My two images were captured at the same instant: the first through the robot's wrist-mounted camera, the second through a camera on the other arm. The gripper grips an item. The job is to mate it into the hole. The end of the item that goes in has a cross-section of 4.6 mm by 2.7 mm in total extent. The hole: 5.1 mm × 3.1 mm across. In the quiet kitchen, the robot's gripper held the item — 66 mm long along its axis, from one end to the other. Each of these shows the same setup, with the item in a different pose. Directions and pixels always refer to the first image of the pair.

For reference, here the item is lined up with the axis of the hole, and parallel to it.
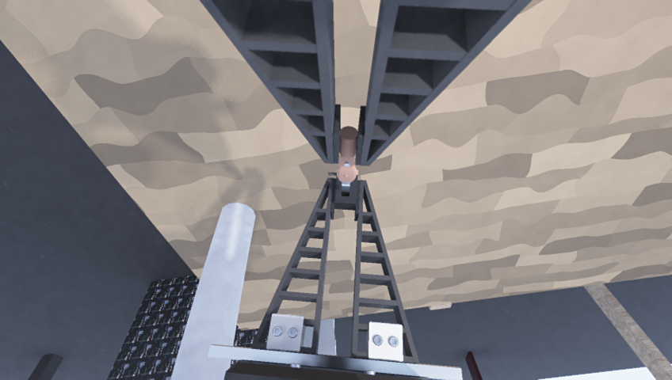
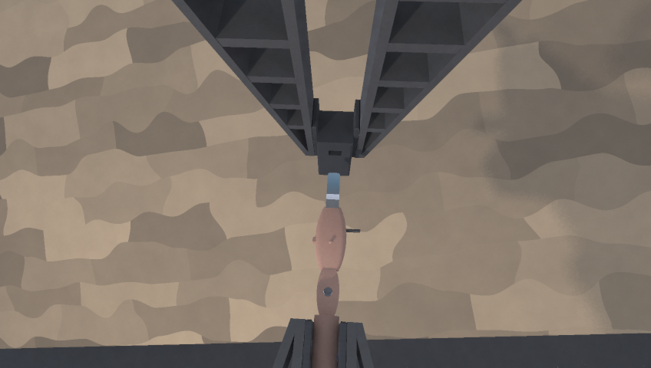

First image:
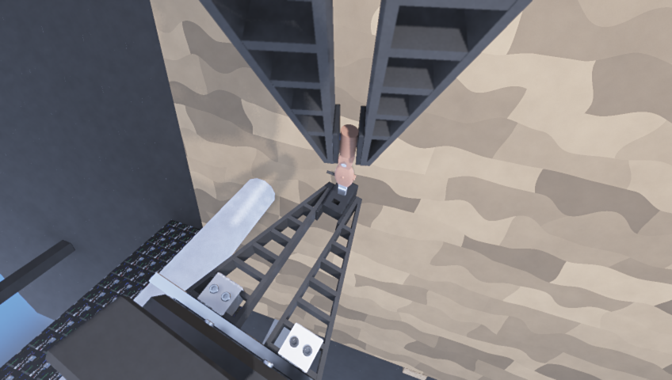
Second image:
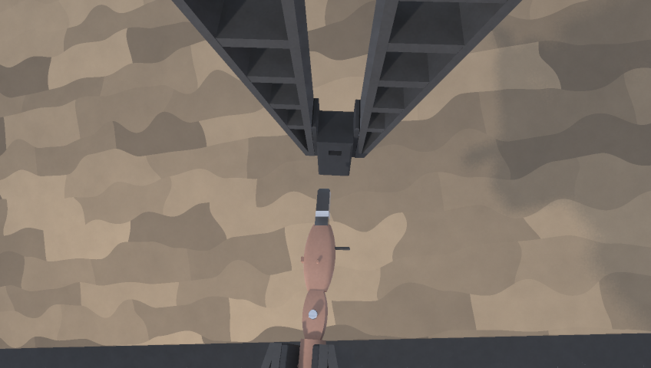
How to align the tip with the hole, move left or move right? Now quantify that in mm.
3.3 mm left
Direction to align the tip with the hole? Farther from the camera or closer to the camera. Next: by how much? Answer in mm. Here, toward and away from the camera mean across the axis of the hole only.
0.5 mm farther
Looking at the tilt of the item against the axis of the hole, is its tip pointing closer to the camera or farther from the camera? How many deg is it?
0.1 degrees farther
